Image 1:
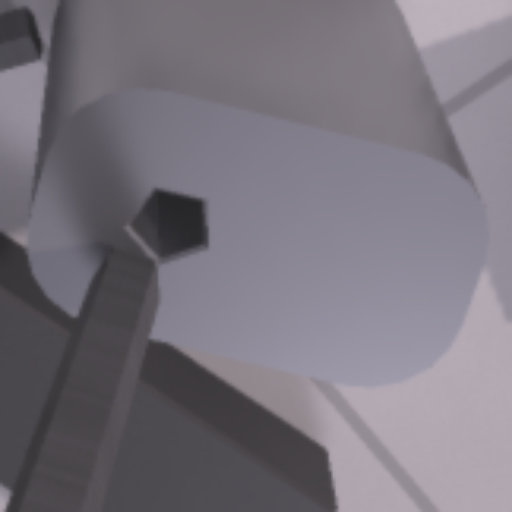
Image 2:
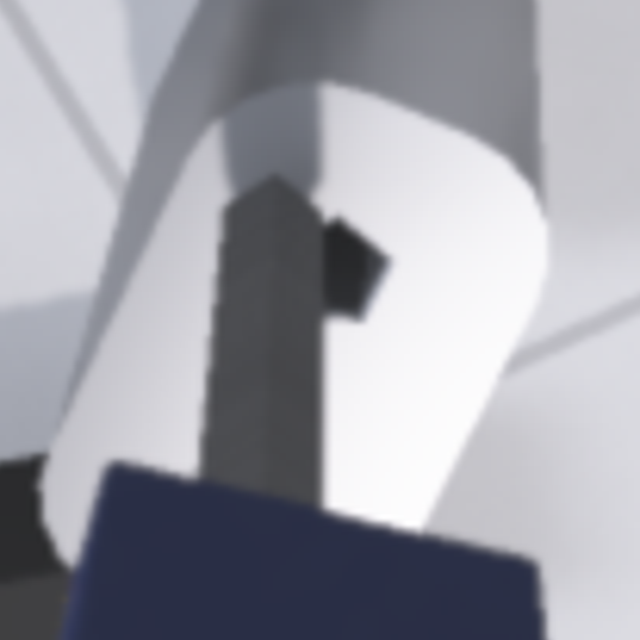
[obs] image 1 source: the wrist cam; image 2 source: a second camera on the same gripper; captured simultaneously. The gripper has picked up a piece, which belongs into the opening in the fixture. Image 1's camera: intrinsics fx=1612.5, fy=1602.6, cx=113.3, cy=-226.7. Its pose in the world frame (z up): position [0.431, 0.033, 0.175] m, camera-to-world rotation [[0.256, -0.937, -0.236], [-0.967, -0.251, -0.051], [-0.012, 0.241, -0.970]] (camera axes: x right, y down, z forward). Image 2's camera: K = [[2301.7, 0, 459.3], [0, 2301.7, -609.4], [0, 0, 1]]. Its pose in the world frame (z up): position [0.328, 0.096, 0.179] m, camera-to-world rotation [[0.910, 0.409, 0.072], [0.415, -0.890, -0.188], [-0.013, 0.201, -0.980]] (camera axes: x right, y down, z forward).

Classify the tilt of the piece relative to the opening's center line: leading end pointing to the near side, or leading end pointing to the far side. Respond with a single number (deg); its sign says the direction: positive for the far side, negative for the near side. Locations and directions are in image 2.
9
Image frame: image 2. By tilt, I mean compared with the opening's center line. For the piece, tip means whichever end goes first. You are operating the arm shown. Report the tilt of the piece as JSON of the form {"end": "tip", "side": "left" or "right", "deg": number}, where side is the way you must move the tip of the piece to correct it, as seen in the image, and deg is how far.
{"end": "tip", "side": "right", "deg": 3}
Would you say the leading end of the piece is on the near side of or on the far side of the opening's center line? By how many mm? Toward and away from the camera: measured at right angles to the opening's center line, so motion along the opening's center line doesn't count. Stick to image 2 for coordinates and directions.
Near side, 4.1 mm
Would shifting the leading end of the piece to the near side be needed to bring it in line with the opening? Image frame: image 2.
No
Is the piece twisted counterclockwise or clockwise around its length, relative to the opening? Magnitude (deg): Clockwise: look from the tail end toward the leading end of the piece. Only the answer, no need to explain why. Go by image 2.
Counterclockwise, 2°
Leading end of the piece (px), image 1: (128, 279)
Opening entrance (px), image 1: (170, 225)
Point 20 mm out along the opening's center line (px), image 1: (175, 349)
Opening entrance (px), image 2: (332, 272)
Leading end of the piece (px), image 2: (271, 224)
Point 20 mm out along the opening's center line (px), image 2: (310, 465)
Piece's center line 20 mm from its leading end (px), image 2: (265, 366)
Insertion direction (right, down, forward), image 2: [0.01, -0.20, 0.98]
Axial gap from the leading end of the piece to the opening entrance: 1.9 mm
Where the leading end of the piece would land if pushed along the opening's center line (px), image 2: (274, 209)
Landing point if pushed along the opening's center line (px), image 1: (128, 269)
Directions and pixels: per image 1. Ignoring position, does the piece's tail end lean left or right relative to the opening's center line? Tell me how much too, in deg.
Left, 9°
